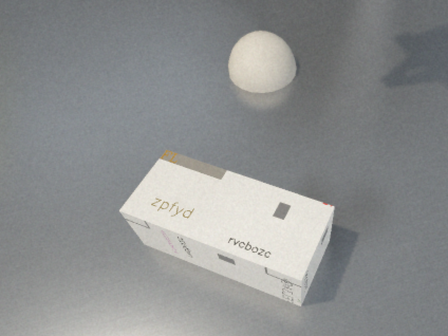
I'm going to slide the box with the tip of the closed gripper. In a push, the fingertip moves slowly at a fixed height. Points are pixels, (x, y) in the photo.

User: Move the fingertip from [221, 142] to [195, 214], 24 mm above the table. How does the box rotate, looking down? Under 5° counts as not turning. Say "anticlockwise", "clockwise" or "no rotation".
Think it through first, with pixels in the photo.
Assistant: In the photo, it goes mostly down.
The center of mass is at [232, 226].
The push's line passes left of the center of mass.
Pushing down, left of the center of mass, turns it counterclockwise.
Answer: anticlockwise
